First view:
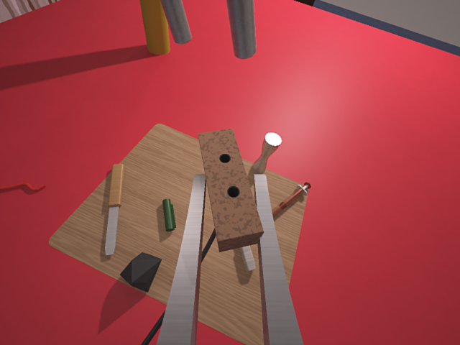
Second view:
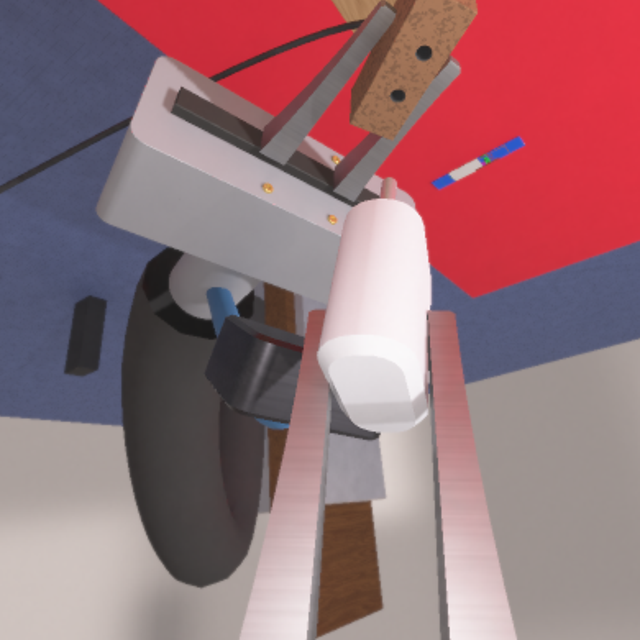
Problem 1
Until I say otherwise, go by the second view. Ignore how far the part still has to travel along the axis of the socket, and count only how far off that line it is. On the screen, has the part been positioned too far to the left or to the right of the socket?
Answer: It has been positioned too far to the left.
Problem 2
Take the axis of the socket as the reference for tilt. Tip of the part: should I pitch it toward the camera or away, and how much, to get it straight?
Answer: Toward, 11°
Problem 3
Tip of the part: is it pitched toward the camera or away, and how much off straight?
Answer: Away, 11°
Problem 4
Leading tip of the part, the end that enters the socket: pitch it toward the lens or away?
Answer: Toward the lens
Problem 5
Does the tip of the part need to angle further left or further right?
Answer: Further left
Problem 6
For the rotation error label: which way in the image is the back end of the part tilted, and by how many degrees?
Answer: Left, 4°
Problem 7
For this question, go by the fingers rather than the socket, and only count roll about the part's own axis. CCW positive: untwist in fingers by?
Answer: -10°
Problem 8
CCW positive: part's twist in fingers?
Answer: +10°
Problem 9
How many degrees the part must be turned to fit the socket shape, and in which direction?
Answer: 36° clockwise
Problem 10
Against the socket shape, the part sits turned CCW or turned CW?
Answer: CCW
